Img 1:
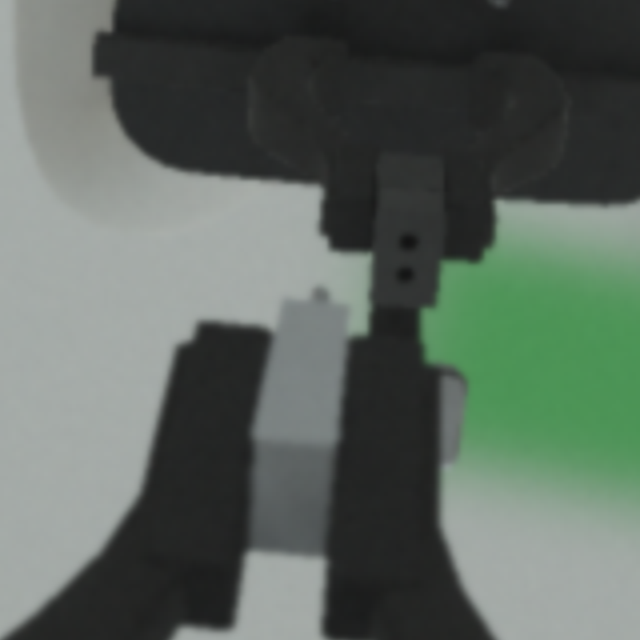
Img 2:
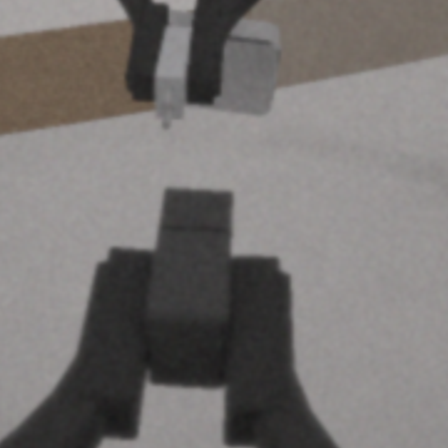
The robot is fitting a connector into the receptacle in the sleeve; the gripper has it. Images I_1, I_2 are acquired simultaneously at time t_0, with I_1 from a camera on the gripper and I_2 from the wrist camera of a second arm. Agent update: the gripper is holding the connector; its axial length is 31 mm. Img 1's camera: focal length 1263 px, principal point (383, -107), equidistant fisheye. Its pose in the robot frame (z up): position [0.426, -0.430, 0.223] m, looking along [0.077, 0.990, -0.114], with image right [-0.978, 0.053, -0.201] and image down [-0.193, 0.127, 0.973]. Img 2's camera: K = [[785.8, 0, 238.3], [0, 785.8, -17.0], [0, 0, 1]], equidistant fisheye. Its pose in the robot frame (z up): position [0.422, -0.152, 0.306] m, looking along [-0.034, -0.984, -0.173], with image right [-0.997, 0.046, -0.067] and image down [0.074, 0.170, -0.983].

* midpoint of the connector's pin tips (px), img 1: (318, 318)
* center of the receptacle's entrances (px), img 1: (407, 259)
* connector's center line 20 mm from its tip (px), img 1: (301, 426)
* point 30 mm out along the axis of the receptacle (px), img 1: (406, 362)
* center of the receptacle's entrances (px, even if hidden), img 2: (197, 228)
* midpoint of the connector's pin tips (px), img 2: (166, 116)
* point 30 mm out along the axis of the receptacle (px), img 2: (208, 114)
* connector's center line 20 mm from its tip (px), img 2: (174, 68)
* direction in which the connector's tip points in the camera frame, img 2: [-0.02, 0.41, -0.91]
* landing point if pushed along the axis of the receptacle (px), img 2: (134, 298)
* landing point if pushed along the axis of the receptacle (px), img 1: (345, 144)

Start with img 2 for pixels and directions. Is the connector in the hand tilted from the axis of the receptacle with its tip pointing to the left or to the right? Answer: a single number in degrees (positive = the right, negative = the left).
0

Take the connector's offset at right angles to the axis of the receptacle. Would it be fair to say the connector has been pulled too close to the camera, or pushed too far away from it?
pushed

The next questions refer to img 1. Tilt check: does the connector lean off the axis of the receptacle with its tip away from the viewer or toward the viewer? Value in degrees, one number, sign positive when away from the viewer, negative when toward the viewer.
0
